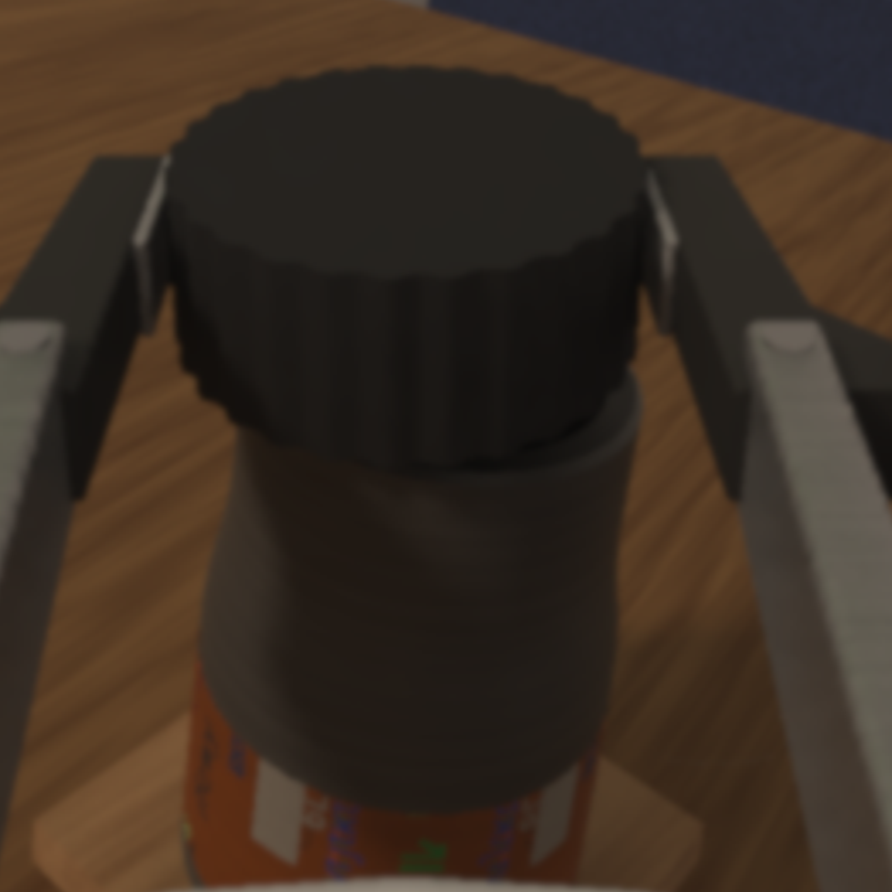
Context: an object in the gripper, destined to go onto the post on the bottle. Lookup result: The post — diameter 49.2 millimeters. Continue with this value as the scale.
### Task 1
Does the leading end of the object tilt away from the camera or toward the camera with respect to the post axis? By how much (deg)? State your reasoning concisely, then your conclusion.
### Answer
If it were straight, the object would be seen about 63° from end-on
It's seen about 57° from end-on
Its top leans 63 - 57 = 6° toward the camera, so its leading end points away from the camera
Answer: 6 degrees away
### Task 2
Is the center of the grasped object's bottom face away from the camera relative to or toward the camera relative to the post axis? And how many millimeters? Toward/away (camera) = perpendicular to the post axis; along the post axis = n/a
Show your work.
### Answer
Leading end at (406, 318), post at (444, 358)
Gap along the axis ≈ 5.7 mm
Pushed straight on, it lands at (401, 360)
Its miss has a component of 7.9 px toward the camera
Scale that way ≈ 4.09 px/mm
Offset = 7.9 / 4.09 = 1.9 mm
Answer: 1.9 mm toward
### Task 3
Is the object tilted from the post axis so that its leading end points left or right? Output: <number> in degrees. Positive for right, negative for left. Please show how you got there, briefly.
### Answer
Leading end at (406, 318)
20 mm back along its center line: (406, 168)
If it were straight, that would be at (426, 163)
The difference has a component of 18.6 px left
At about 8.62 px/mm, that's 18.6 / 8.62 = 2.2 mm
Its top leans asin(2.2 / 20) = 6° that way, so its leading end points right
Answer: 6
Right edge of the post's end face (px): (635, 386)
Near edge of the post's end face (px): (433, 468)
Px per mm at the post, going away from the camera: 4.0
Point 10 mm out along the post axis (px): (454, 284)
